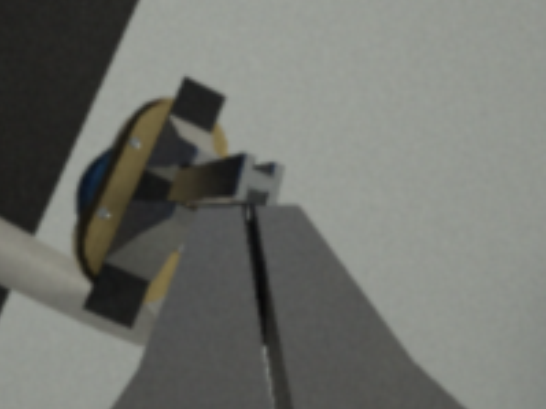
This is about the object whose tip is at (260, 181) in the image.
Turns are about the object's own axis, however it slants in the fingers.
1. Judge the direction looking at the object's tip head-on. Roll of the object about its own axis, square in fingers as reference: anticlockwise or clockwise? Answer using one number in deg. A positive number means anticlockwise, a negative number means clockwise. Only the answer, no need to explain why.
7
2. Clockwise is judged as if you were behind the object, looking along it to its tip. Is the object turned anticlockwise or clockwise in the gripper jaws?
clockwise
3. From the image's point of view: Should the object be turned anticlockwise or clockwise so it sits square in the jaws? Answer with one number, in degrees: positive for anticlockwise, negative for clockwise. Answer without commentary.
-7
